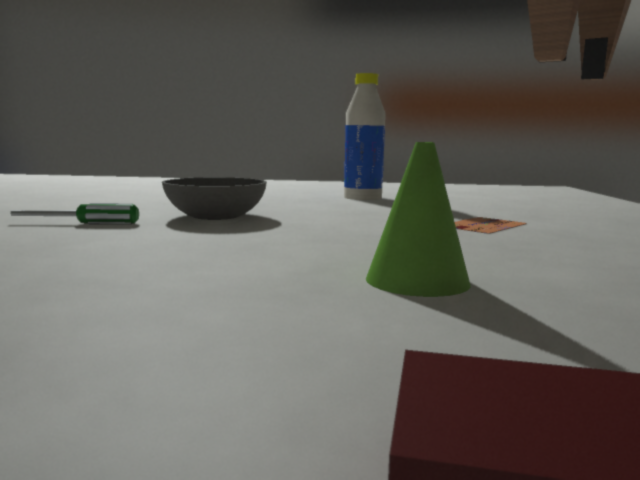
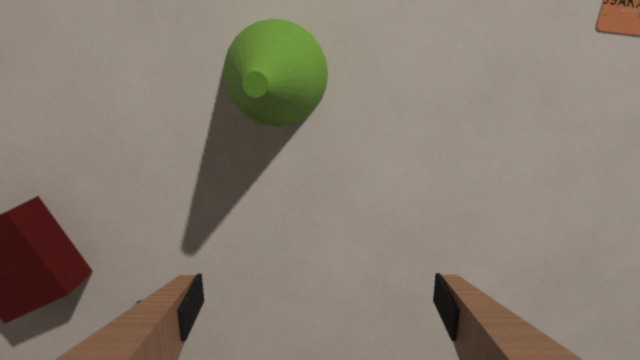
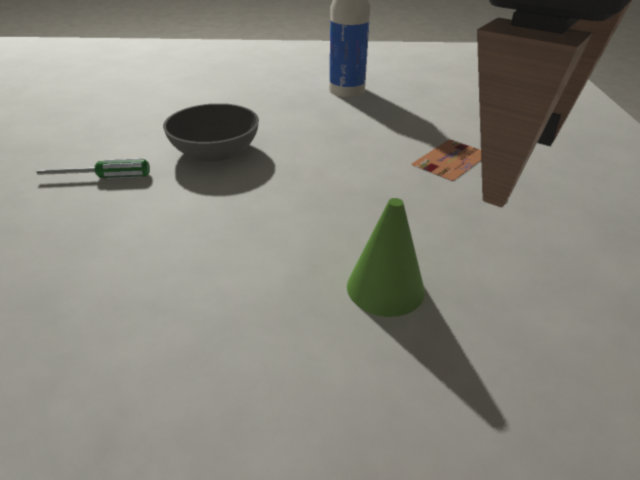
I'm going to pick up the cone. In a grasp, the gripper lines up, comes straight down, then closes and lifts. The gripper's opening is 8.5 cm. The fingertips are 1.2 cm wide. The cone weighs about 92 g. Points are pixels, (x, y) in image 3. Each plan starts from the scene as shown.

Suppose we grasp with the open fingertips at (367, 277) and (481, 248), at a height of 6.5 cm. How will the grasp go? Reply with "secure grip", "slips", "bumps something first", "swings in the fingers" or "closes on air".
closes on air

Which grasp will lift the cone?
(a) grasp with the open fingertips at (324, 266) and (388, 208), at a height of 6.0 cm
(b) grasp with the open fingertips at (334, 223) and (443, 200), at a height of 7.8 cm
(b)

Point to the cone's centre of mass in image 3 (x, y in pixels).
(388, 265)

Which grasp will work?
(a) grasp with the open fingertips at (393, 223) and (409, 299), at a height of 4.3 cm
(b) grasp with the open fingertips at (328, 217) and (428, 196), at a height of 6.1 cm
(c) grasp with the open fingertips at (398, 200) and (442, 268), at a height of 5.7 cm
(a)

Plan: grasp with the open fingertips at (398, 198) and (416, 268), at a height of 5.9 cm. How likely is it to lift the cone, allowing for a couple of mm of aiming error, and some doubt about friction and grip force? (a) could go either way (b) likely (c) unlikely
a
